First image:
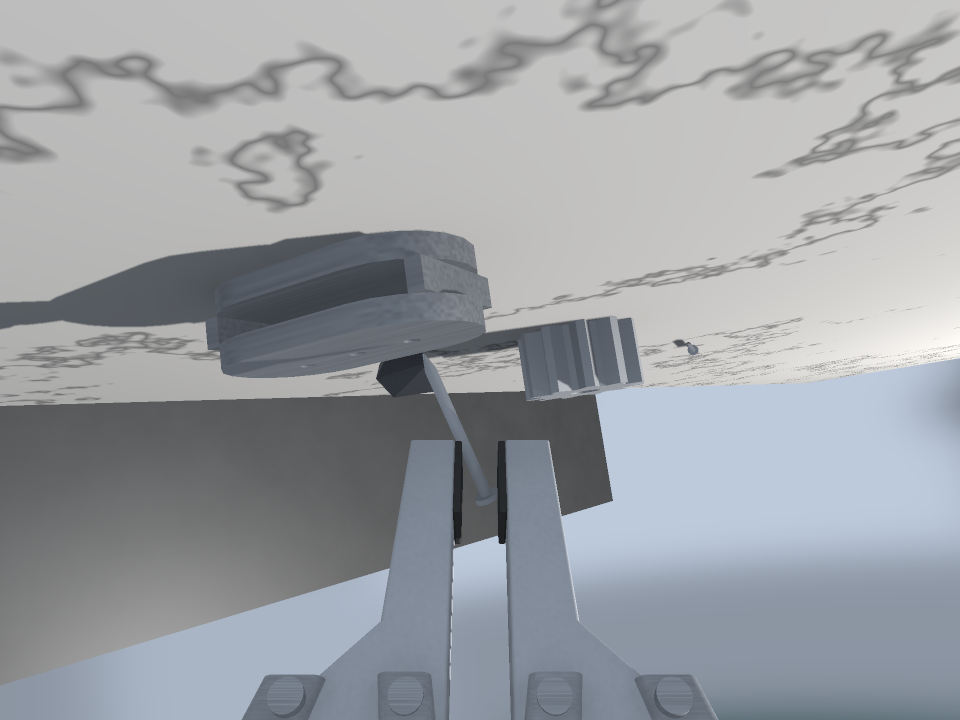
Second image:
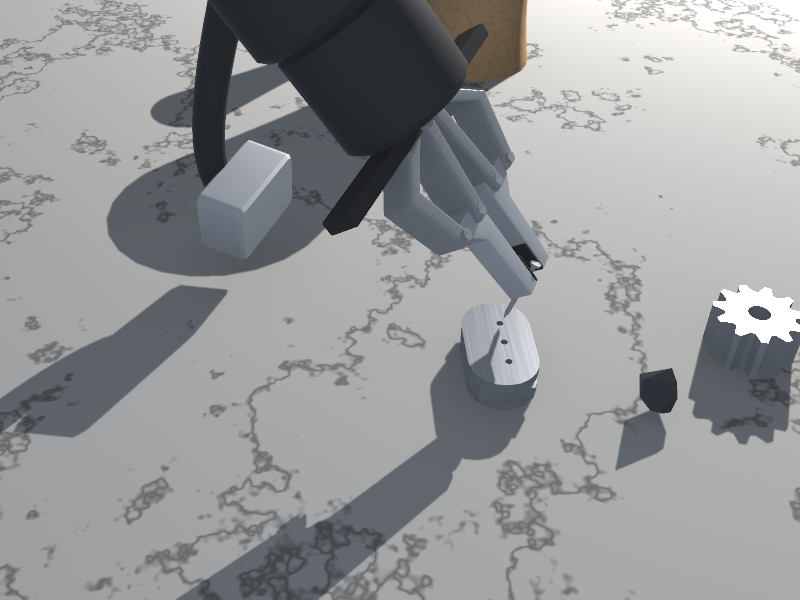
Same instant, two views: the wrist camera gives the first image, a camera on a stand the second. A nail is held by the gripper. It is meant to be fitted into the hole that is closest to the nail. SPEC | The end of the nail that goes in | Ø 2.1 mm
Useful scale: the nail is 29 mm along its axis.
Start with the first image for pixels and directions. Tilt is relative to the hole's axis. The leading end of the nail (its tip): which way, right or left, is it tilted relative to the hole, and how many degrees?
Left, 16.6°

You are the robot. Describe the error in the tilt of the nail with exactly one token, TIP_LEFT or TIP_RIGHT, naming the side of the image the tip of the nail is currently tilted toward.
TIP_LEFT

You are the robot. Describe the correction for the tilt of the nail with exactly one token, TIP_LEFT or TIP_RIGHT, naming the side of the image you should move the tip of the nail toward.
TIP_RIGHT

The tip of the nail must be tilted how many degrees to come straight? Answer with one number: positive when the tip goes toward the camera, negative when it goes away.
-17.3°

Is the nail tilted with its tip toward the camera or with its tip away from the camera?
It's tilted 17.3° with its tip toward the camera.

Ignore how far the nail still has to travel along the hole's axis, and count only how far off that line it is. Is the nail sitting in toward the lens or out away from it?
out

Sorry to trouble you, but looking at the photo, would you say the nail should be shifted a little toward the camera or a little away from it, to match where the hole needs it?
toward

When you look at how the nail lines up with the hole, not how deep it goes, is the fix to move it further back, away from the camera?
No

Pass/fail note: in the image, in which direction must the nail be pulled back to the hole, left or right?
Left

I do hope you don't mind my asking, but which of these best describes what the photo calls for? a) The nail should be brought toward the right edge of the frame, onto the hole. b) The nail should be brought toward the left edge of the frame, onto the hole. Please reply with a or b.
b

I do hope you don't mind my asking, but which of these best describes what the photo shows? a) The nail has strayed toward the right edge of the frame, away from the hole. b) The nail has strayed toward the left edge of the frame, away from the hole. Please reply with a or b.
a
